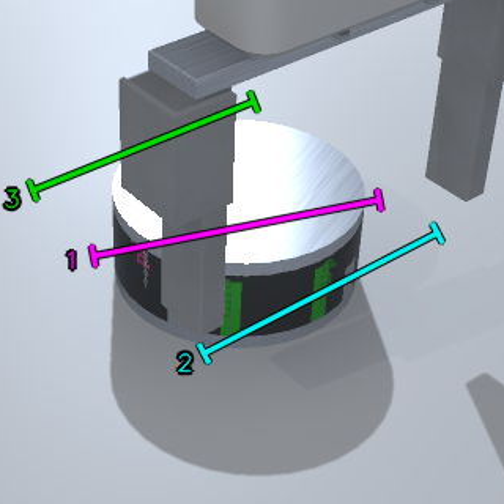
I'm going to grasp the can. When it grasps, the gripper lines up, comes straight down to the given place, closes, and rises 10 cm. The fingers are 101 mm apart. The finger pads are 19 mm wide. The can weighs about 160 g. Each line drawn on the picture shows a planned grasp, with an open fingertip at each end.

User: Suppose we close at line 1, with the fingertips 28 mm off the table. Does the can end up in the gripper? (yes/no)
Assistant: yes
